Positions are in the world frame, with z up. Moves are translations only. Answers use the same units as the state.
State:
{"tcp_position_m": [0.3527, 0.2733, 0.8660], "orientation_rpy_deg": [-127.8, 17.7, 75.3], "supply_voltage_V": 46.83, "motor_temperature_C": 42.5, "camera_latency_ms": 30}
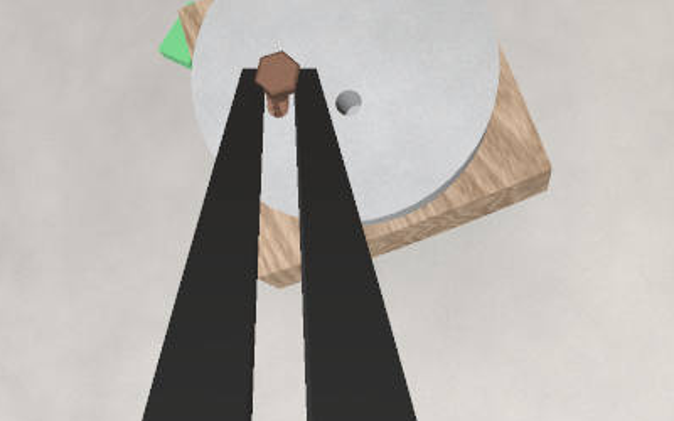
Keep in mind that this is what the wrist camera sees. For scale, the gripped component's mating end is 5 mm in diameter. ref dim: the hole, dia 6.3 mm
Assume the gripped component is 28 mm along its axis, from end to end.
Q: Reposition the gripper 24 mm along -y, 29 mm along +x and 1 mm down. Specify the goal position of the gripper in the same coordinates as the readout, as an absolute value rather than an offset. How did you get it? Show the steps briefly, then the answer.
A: Now at [0.3527, 0.2733, 0.8660]
Move by [0.0290, -0.0240, -0.0010]
x: 0.3527 + 0.0290 = 0.3817
y: 0.2733 - 0.0240 = 0.2493
z: 0.8660 - 0.0010 = 0.8650
Final answer: [0.3817, 0.2493, 0.8650]
